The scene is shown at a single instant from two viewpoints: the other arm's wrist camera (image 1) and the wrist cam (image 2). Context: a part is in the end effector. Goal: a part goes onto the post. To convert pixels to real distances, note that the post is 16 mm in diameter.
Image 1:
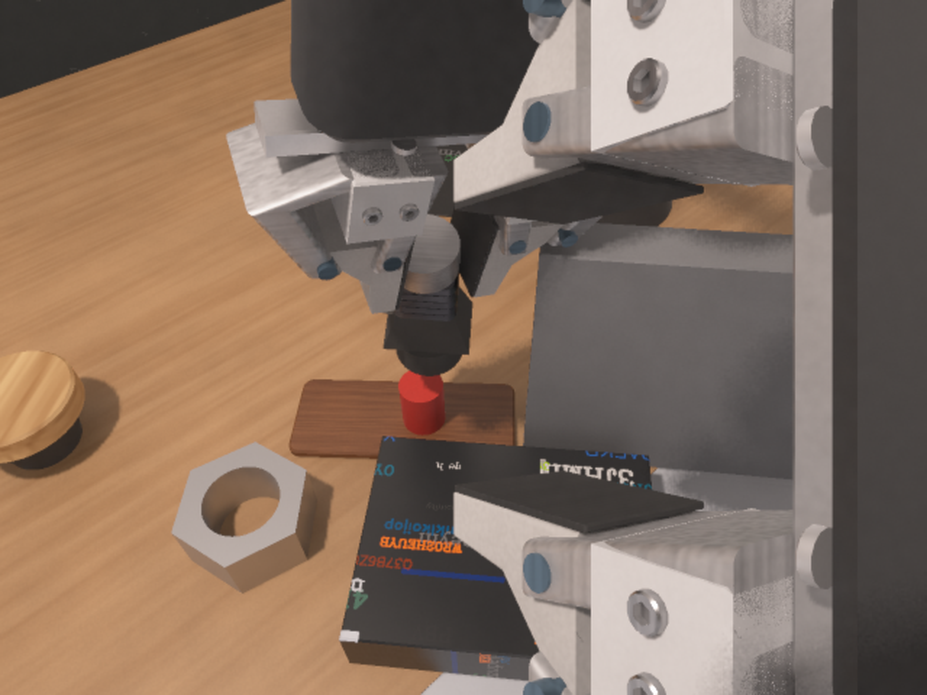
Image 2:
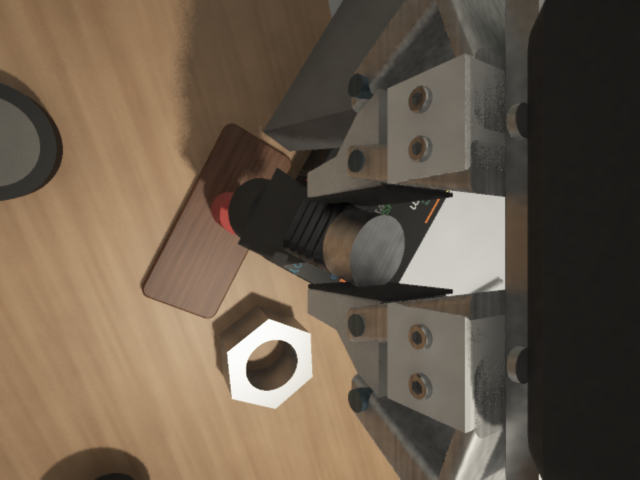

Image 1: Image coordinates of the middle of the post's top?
(420, 384)
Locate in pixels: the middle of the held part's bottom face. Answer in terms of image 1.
(429, 345)
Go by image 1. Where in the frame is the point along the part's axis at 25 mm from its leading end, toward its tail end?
(427, 307)
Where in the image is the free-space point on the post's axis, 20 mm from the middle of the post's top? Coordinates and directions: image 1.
(416, 347)
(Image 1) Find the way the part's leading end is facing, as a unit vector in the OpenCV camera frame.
[-0.02, 0.45, 0.89]
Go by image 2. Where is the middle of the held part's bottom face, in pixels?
(257, 210)
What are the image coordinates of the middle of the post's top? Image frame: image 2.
(240, 215)
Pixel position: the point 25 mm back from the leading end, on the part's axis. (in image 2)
(298, 225)
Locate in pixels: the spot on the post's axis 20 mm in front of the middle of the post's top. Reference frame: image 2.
(253, 222)
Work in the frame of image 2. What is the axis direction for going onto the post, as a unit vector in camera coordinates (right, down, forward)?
[-0.40, -0.18, 0.90]
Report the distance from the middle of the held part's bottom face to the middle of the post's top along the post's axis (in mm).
20.6 mm
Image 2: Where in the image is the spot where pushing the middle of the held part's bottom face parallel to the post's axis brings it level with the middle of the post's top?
(243, 205)
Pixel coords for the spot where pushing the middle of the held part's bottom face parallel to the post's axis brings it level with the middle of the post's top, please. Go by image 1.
(433, 383)
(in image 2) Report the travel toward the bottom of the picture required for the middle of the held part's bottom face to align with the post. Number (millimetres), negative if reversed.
4.0
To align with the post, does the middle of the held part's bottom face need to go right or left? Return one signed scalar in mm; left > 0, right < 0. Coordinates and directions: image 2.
1.7
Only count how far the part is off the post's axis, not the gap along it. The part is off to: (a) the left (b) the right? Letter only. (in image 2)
b
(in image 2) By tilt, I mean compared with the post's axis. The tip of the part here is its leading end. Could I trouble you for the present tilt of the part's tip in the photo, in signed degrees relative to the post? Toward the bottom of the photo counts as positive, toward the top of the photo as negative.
-5°
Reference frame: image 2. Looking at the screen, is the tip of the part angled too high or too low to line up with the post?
Too high
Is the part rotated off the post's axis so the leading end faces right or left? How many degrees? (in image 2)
Left, 14°
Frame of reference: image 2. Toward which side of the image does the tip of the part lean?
Left
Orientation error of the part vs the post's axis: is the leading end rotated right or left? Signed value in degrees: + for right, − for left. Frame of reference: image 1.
0
